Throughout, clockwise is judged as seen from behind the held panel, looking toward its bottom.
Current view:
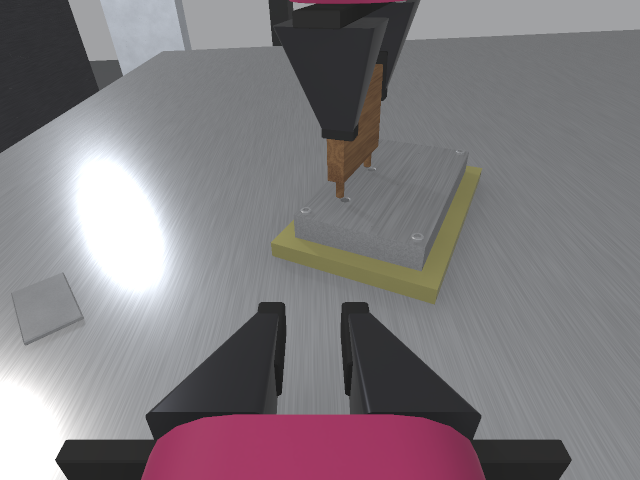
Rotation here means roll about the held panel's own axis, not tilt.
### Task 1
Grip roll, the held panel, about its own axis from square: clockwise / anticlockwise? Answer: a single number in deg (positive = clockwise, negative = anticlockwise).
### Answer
6

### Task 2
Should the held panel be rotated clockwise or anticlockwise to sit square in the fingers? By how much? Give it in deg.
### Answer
anticlockwise, 6 degrees
